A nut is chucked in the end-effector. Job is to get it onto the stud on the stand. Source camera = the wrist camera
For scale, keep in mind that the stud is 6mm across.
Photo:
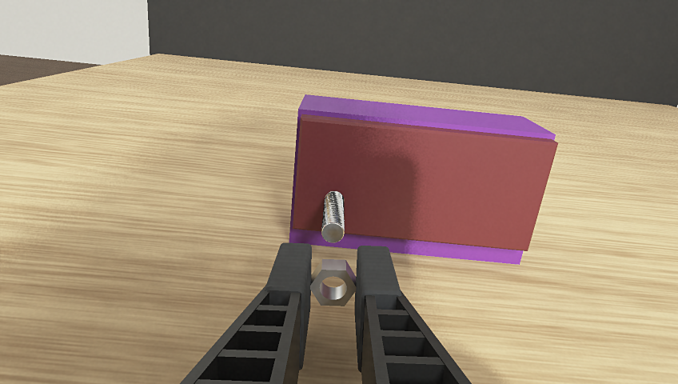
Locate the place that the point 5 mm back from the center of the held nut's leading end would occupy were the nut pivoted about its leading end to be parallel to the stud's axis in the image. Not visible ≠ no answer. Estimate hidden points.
(333, 288)

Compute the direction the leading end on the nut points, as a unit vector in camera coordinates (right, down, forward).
[0.02, -0.36, 0.93]

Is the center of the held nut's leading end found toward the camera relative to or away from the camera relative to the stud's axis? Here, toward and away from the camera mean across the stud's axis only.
away

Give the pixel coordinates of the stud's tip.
(332, 233)

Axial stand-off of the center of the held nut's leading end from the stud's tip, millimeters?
9.9 mm

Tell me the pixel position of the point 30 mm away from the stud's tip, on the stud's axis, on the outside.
(329, 302)

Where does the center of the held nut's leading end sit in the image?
(333, 276)

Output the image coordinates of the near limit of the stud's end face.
(333, 222)

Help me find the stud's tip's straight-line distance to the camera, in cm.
11.6 cm

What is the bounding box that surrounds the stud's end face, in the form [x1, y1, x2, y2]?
[321, 222, 344, 243]

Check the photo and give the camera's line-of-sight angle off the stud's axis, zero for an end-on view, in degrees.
26.5°

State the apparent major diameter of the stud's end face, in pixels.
22 px

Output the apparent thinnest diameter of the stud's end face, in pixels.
20 px

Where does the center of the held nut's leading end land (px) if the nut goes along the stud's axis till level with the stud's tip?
(334, 255)

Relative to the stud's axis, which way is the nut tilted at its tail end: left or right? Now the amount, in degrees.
0.0°

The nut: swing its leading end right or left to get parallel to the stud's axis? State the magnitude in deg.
0.0°

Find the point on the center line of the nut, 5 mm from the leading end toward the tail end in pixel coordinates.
(333, 288)

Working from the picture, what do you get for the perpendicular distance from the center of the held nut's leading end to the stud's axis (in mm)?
6.6 mm
